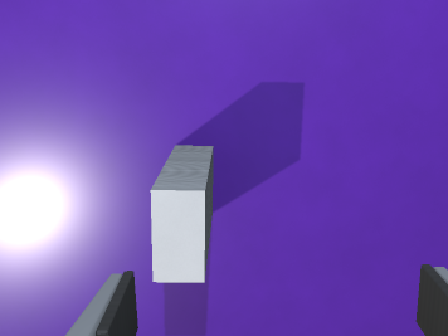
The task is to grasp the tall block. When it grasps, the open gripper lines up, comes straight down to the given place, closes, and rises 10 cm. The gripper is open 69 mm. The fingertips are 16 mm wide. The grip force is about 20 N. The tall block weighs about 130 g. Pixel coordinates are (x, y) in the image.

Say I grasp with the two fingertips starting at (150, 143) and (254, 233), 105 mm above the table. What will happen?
It slips out as the fingers close.
